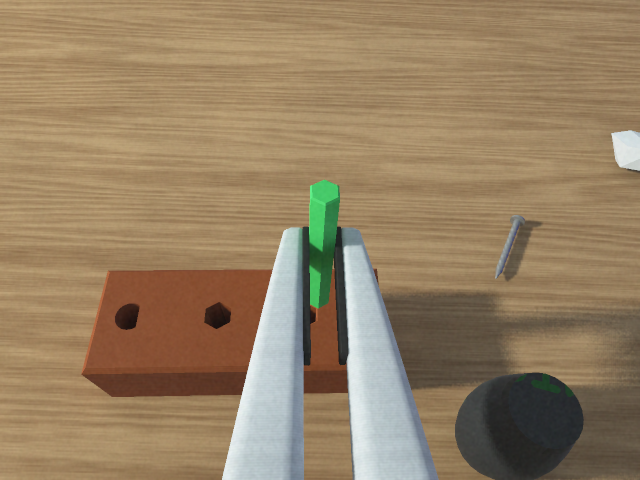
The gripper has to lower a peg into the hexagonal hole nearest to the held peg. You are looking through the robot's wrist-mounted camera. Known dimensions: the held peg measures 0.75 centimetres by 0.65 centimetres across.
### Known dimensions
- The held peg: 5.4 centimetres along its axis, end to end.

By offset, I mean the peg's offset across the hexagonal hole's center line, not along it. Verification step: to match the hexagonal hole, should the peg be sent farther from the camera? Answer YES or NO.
NO
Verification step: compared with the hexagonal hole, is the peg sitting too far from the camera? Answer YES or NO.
YES
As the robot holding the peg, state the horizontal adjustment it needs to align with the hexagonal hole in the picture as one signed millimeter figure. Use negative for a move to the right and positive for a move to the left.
+4.1 mm
